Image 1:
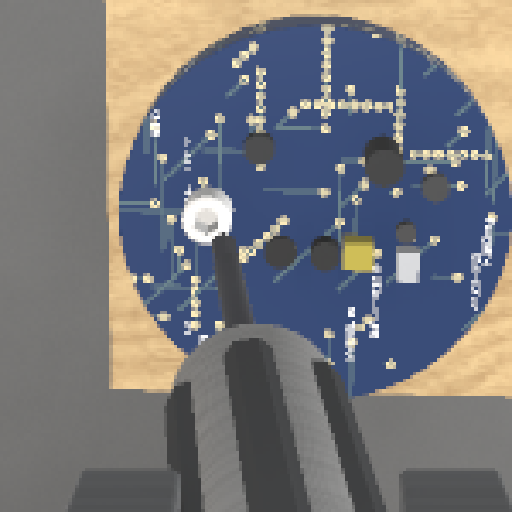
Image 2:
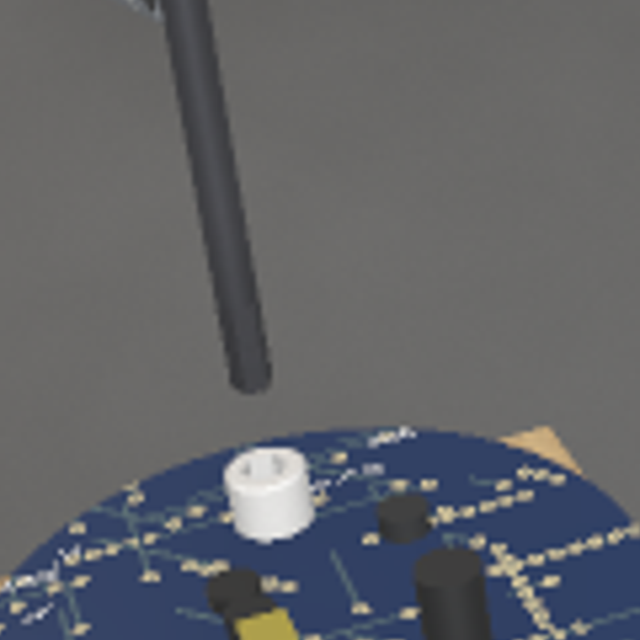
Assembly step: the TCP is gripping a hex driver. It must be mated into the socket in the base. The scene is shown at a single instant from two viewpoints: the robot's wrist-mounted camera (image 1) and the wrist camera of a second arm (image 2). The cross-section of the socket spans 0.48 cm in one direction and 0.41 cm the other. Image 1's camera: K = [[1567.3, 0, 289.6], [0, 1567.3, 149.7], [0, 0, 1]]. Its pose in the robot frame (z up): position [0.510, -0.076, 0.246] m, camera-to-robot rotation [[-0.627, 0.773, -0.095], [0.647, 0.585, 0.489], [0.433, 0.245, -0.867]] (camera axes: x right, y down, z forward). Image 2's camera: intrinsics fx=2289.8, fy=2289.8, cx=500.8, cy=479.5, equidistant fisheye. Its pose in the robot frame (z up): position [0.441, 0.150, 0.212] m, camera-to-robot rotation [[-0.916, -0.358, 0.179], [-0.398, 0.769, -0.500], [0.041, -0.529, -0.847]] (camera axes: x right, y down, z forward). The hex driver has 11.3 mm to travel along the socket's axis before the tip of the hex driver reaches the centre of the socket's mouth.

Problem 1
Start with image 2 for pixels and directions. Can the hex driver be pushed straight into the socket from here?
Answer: No. Tilt the hex driver's back end 6.6 deg away from the camera, pivoting on its tip. Shift the hex driver 3.3 mm away from the camera. Then push it straight in.

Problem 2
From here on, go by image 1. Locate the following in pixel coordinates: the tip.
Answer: [223, 243]

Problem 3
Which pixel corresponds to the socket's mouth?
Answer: [206, 221]

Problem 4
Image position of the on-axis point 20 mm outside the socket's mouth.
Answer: [198, 262]

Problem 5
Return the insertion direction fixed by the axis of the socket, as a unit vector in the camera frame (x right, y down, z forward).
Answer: [0.01, -0.26, 0.96]

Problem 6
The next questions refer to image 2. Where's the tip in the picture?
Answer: [252, 384]

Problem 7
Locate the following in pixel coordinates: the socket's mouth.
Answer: [264, 466]

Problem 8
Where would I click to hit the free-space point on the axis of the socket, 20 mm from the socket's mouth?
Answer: [229, 288]

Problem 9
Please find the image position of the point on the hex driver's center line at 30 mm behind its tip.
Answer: [203, 110]

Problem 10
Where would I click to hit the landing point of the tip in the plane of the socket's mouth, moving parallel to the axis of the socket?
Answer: [272, 483]

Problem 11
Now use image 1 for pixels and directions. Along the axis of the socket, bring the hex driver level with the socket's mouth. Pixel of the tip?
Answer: [226, 221]
